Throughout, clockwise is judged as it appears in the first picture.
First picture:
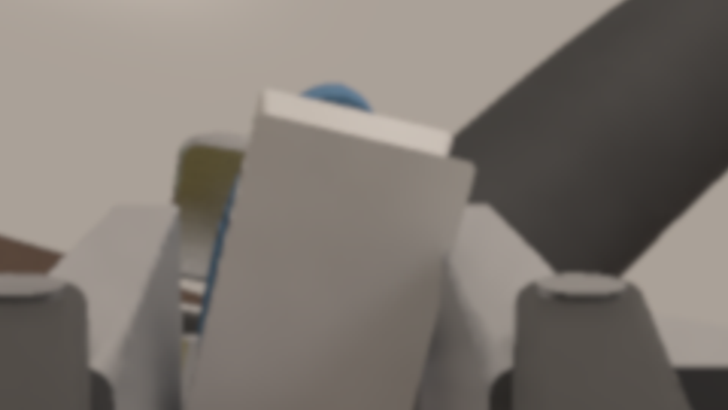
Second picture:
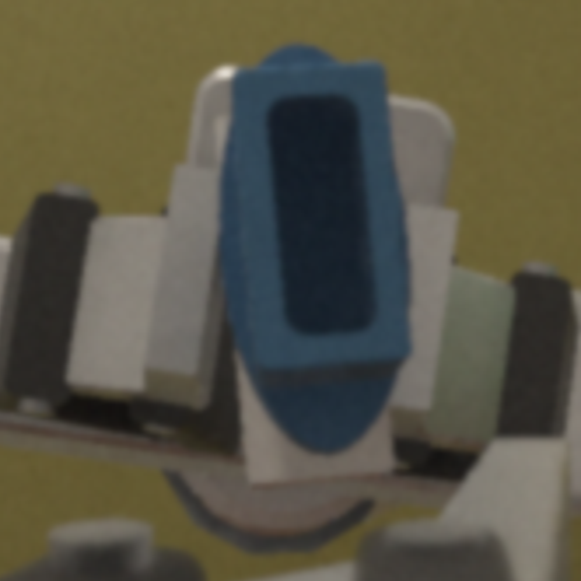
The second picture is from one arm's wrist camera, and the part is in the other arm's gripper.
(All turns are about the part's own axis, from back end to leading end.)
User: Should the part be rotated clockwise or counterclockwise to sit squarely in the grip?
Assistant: counterclockwise
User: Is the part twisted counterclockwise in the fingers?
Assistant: no
